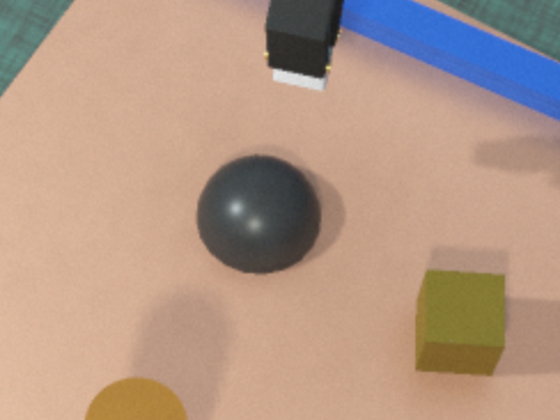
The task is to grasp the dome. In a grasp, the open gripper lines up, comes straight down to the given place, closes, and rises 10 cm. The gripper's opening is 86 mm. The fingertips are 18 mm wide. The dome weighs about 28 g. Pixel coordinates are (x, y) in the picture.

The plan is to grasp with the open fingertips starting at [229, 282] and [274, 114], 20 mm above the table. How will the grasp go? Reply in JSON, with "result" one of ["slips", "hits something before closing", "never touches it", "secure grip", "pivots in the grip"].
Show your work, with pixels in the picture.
Way in: clear.
The fingers overlap it by 8 mm from their tips.
They meet a corner or a slope.
That's too steep for friction to hold.
Answer: {"result": "slips"}
